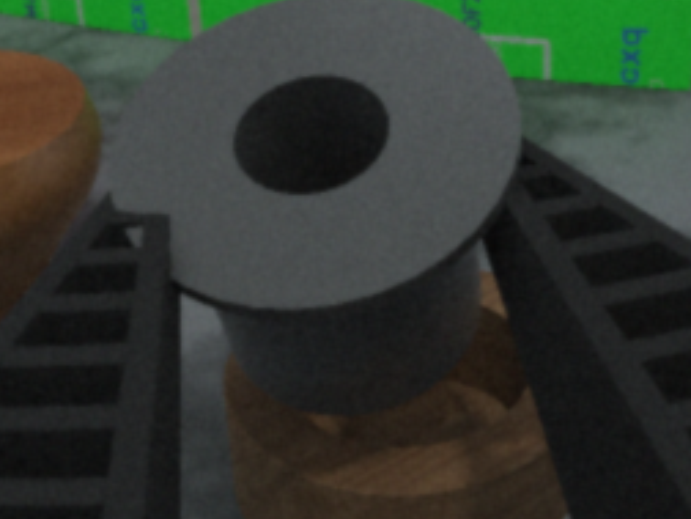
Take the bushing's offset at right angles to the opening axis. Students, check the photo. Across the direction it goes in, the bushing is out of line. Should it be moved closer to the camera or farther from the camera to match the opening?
Farther

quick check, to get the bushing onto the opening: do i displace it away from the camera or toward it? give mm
away from the camera, 1 mm

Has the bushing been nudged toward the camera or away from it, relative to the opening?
Toward it

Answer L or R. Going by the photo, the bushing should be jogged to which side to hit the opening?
R

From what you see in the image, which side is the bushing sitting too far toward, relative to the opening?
The left

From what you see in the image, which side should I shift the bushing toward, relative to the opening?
The right

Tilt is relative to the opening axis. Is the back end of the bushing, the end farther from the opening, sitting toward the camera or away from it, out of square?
Toward the camera

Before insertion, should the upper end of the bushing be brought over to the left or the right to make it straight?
right

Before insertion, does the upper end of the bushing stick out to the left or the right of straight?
left

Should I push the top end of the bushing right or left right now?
Right
